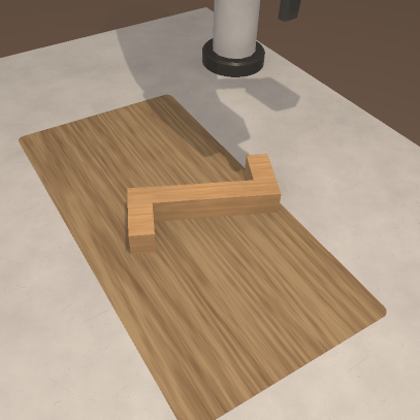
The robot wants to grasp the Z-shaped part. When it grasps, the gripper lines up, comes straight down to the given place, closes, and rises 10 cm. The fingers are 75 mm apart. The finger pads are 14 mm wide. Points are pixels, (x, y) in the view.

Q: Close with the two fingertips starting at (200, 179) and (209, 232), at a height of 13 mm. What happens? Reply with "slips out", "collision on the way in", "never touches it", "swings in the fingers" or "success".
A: success
